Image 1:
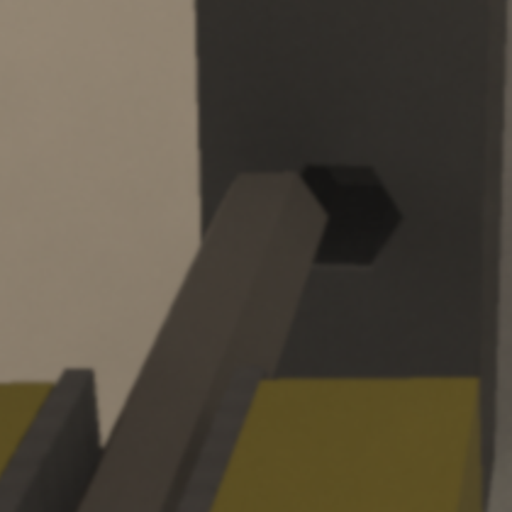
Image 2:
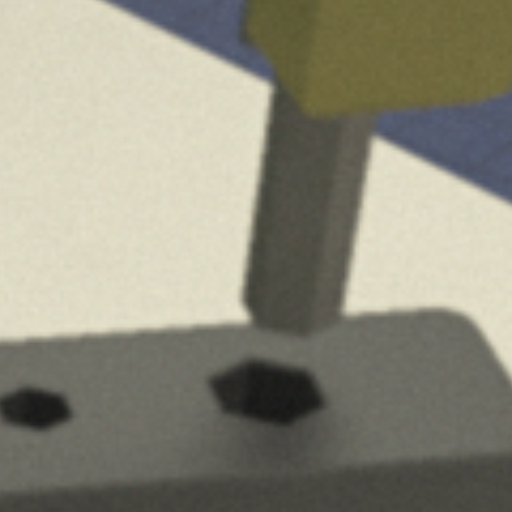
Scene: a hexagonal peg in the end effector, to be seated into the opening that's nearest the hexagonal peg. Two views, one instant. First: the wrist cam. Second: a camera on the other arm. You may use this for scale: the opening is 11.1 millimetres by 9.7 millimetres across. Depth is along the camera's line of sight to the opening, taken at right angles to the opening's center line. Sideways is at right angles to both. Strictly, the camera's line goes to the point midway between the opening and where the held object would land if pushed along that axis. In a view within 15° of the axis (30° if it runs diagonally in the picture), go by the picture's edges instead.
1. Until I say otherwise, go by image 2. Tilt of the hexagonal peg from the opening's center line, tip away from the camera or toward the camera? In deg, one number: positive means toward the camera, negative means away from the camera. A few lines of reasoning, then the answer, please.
If it were straight, the hexagonal peg would be seen about 58° from end-on
It's seen about 57° from end-on
Its rear end leans 58 - 57 = 1° toward the camera, so its tip points away from the camera
Answer: -1
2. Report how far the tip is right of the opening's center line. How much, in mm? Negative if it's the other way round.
+1.1
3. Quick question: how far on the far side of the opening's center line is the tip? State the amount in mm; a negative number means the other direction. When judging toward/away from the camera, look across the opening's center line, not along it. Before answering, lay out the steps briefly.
Image 2: tip at (290, 310), opening at (266, 390)
Image 1: tip at (270, 217), opening at (338, 218)
Let g be the gap along the axis, d the offset away from image 2's camera, and s the offset to the right in image 2
s ≈ 1.1 mm
In image 2 it looks 7.7 mm out along the axis: 0.84 g + 0.55 d = 7.7
In image 1 it looks -5.4 mm across the axis (right is positive): -1.0 d + 0.06 s = -5.4
Solving: g = 5.6 mm, d = 5.5 mm
Answer: +5.5
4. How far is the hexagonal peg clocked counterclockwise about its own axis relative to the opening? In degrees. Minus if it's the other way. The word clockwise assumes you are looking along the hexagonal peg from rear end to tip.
+3
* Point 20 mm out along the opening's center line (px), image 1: (291, 348)
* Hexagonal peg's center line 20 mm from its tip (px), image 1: (213, 355)
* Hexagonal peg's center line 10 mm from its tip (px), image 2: (305, 218)
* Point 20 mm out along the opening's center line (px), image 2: (294, 204)
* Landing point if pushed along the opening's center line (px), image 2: (283, 360)
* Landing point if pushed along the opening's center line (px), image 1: (284, 185)
